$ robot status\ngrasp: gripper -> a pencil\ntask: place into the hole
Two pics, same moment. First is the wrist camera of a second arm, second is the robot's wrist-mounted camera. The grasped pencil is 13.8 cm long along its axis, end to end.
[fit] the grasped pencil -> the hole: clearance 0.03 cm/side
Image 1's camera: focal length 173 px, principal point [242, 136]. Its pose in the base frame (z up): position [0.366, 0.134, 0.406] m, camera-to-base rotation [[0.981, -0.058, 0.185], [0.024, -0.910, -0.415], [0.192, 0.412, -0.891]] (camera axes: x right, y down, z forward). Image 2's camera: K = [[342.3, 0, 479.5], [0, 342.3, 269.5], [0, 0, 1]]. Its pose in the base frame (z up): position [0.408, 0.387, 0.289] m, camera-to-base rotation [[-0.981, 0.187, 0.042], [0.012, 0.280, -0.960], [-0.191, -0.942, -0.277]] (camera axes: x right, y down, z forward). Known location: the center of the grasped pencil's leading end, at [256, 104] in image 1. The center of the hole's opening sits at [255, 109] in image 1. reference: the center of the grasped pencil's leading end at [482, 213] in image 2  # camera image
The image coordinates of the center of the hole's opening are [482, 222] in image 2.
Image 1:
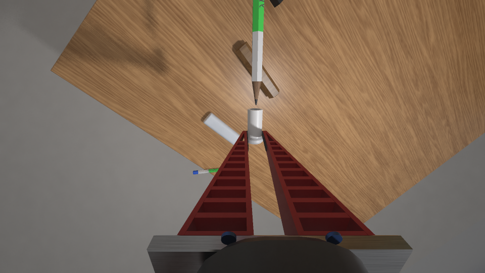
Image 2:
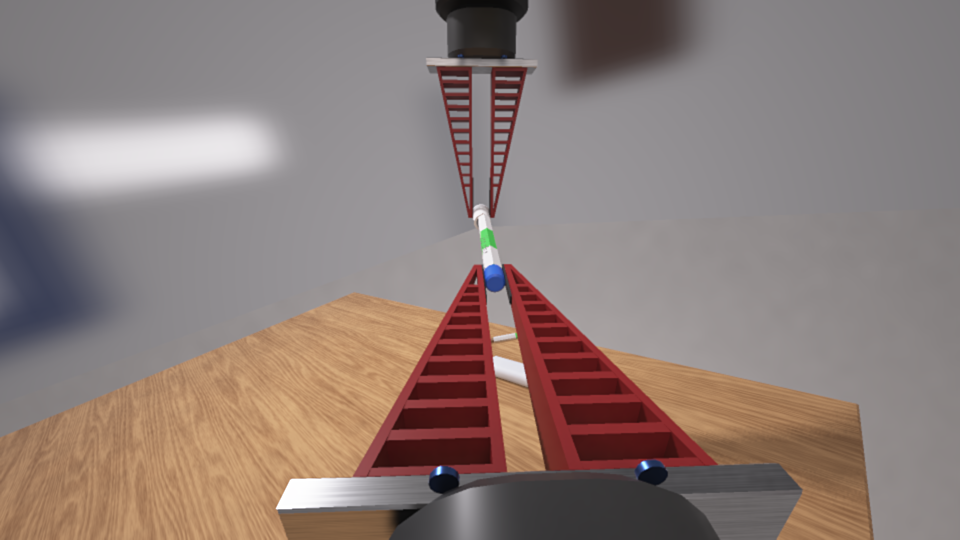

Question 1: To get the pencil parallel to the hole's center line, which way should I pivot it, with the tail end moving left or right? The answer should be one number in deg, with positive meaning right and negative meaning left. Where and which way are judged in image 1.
0

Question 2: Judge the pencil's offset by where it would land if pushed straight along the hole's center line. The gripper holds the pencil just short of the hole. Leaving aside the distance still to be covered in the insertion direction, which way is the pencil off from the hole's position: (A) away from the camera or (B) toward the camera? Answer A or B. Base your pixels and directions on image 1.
B

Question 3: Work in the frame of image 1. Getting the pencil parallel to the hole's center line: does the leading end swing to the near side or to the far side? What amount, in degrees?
0°
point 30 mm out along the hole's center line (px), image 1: [255, 77]
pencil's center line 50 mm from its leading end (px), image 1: [257, 45]
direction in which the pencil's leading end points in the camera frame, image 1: [0.00, 0.95, 0.30]
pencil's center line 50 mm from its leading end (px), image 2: [485, 230]
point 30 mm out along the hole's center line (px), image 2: [484, 232]
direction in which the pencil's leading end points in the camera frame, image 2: [-0.04, -0.39, 0.92]
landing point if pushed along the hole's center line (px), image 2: [482, 212]
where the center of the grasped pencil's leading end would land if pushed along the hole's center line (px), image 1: [255, 110]
